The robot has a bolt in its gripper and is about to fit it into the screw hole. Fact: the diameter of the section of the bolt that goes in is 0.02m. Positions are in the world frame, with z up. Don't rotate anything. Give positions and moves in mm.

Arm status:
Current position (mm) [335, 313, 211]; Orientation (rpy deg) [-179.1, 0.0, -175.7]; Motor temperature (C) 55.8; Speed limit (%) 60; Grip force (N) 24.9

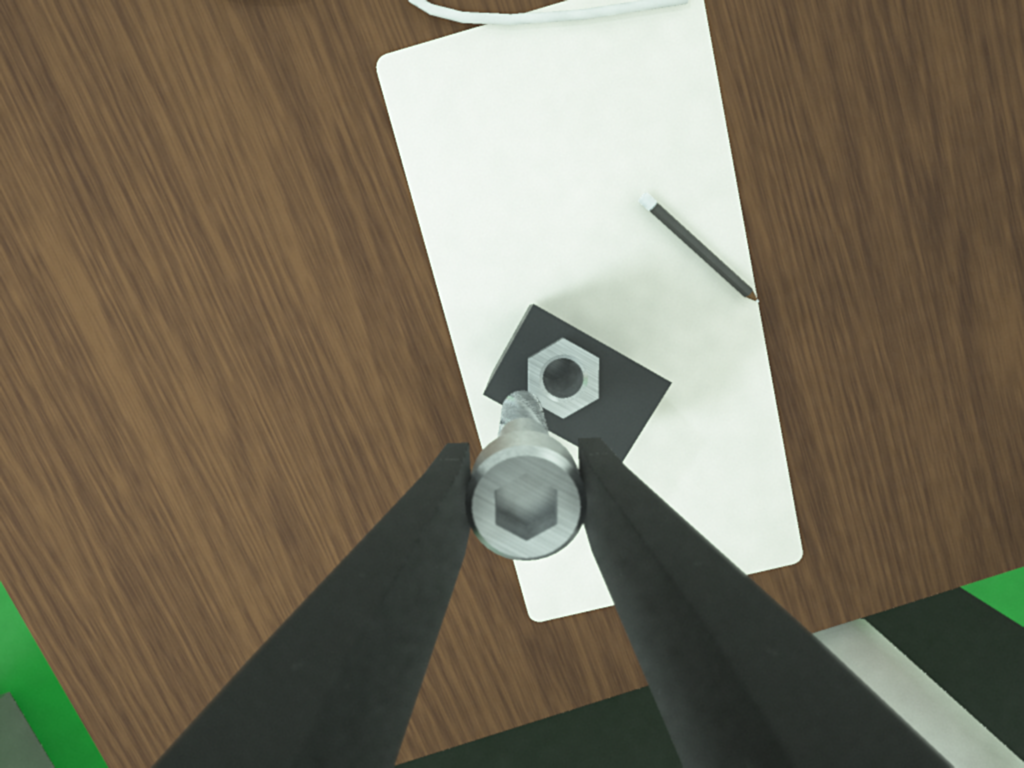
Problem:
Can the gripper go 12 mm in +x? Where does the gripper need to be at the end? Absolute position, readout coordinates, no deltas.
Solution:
[347, 313, 211]
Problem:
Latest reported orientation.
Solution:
[-179.1, 0.0, -175.7]
